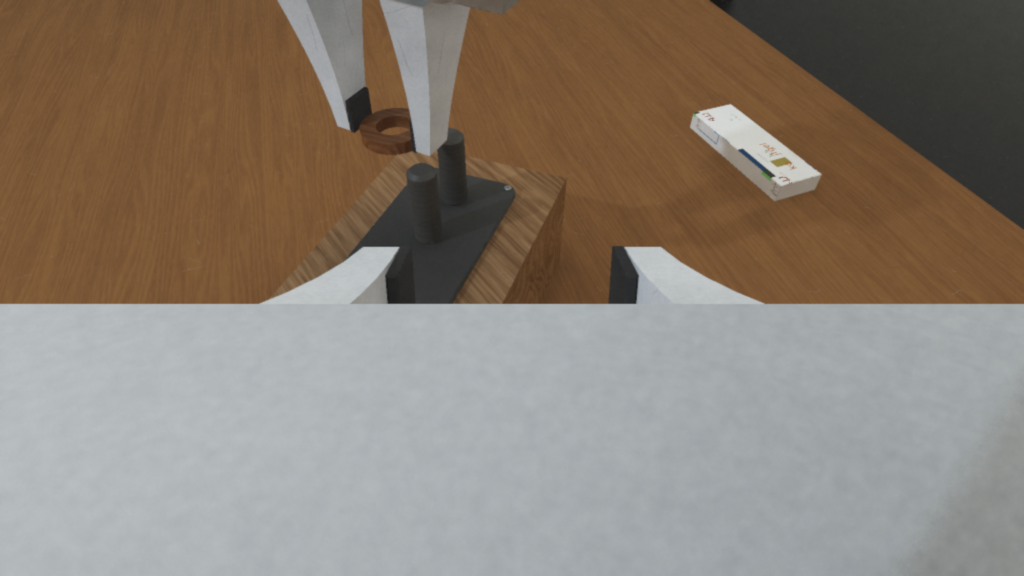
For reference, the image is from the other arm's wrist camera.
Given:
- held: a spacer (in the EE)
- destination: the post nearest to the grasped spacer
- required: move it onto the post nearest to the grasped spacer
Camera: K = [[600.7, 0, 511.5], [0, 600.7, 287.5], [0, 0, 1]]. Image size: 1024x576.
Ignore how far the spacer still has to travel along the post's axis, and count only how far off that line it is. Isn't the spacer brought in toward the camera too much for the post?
Yes
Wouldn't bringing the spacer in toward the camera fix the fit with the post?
No
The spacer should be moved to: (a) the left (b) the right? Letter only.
b
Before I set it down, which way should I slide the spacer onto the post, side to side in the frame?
Right
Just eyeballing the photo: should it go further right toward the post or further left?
It should go further right.
